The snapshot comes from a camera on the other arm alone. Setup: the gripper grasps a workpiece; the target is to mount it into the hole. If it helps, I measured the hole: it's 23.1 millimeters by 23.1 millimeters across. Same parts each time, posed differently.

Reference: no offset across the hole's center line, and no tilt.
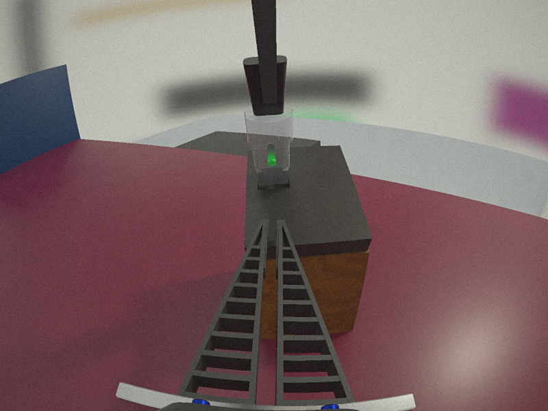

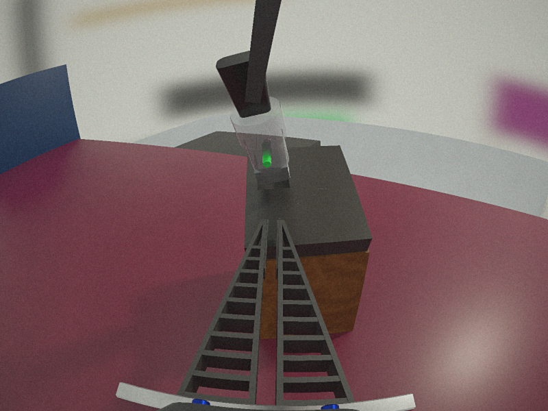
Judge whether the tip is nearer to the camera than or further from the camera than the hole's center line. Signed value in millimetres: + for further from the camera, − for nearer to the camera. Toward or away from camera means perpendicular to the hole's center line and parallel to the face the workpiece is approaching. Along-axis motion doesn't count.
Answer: -5
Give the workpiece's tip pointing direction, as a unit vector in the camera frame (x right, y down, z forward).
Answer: [0.20, 0.58, 0.79]

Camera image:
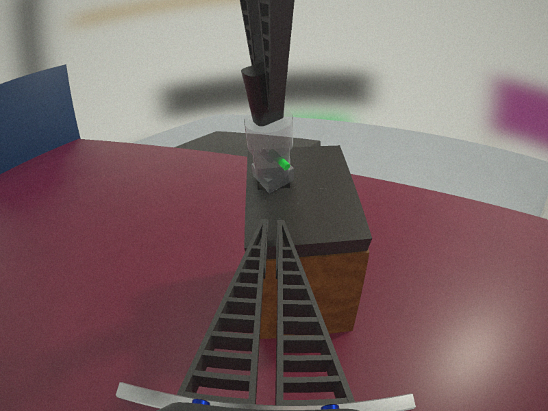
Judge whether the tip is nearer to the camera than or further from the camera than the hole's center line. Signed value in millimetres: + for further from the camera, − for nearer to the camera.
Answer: -2
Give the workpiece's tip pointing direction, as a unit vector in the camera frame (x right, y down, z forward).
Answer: [0.05, 0.62, 0.78]

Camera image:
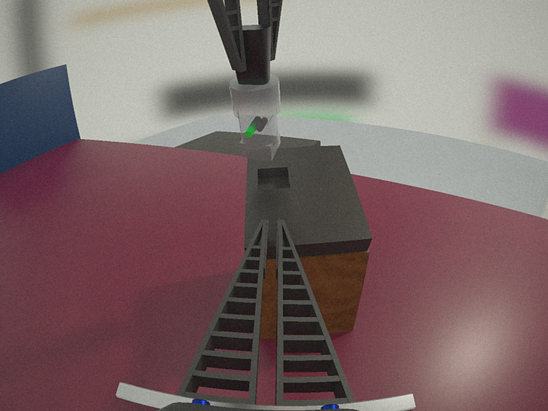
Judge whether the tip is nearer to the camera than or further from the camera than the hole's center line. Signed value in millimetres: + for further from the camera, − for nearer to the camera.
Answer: 6
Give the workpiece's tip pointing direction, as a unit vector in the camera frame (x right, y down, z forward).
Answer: [0.06, 0.67, 0.74]

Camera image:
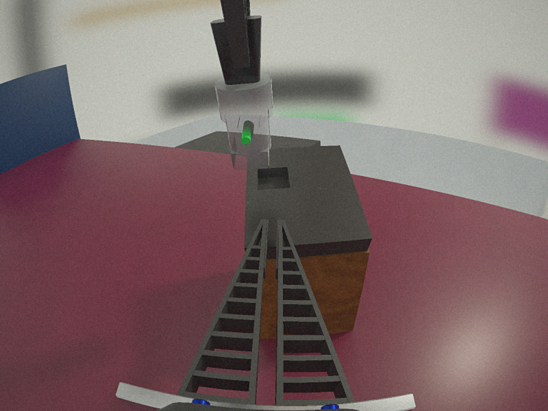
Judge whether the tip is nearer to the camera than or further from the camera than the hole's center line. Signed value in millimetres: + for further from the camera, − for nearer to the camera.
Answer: -13
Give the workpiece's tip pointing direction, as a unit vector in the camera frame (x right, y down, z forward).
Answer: [0.05, 0.69, 0.72]

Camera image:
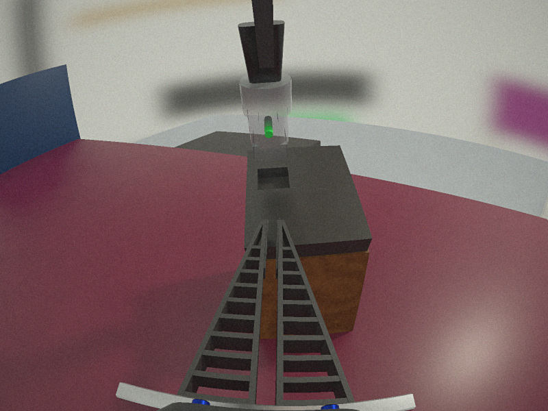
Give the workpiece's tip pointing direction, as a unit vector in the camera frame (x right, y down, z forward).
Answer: [0.05, 0.67, 0.74]

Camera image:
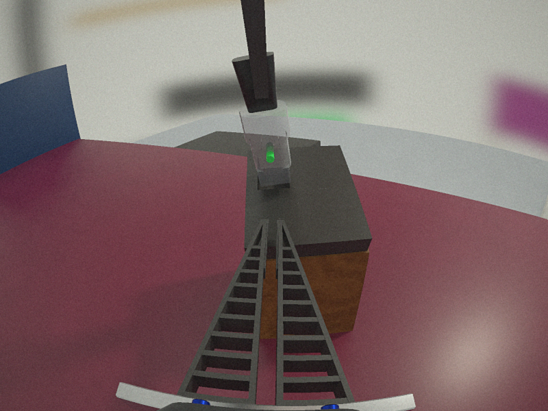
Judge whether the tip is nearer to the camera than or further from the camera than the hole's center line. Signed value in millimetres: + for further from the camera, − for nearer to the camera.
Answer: -3
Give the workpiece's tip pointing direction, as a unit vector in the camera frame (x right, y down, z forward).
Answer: [0.15, 0.74, 0.65]
